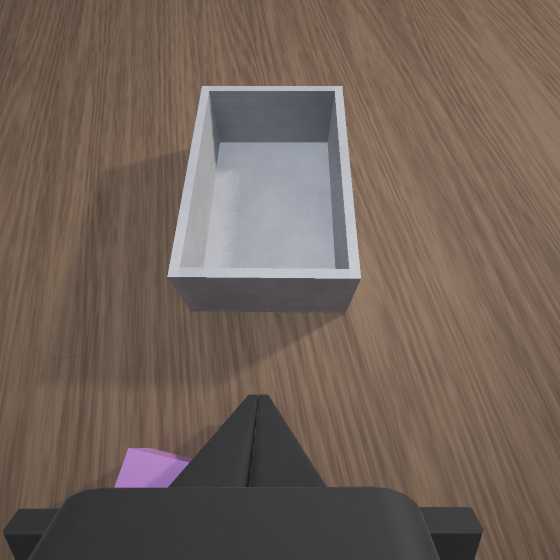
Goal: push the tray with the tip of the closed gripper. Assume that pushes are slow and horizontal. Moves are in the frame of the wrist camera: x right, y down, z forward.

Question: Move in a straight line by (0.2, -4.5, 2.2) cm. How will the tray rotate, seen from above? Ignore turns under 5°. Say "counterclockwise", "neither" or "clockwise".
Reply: neither

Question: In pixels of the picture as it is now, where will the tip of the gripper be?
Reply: (266, 283)

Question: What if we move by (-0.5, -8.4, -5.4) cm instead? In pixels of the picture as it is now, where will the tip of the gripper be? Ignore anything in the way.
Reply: (224, 116)

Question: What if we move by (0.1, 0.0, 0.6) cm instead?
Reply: (261, 394)
